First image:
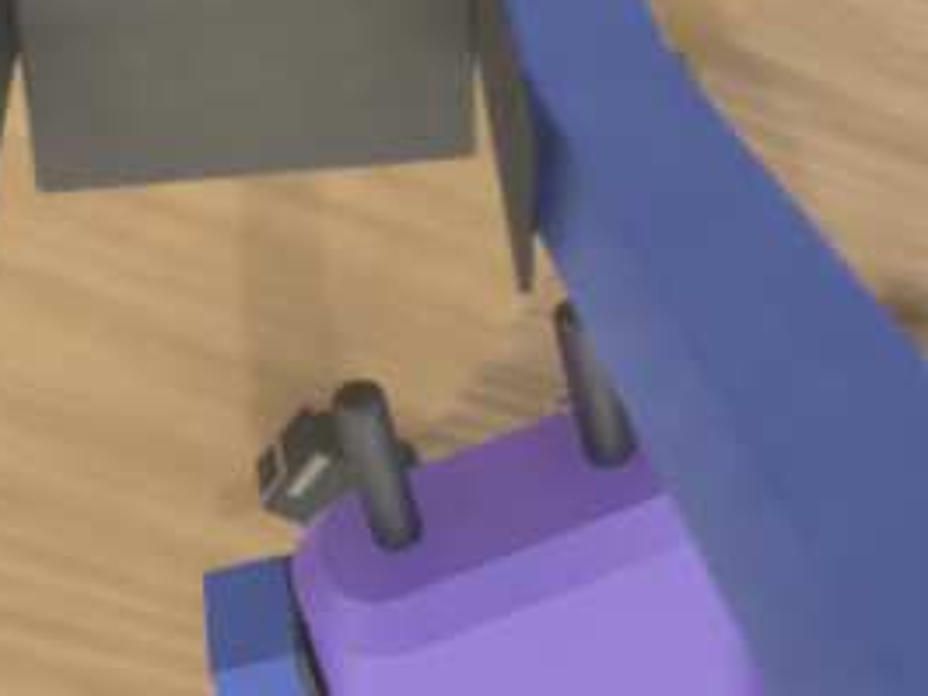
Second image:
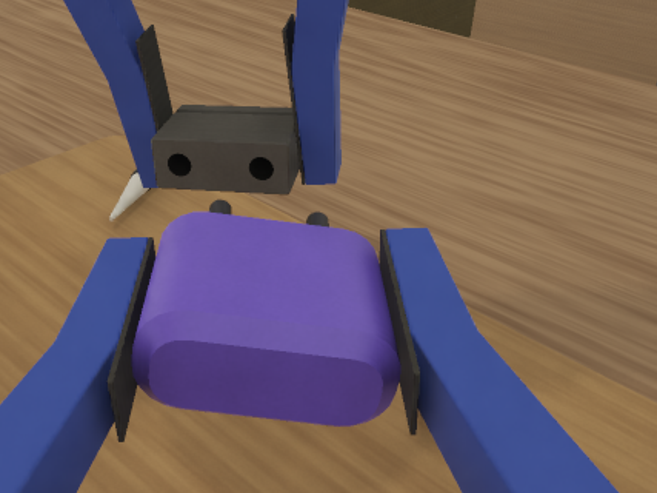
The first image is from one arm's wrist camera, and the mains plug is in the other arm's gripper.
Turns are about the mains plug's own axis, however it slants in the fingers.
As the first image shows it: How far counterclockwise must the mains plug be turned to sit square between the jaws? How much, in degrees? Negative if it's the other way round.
-10.4
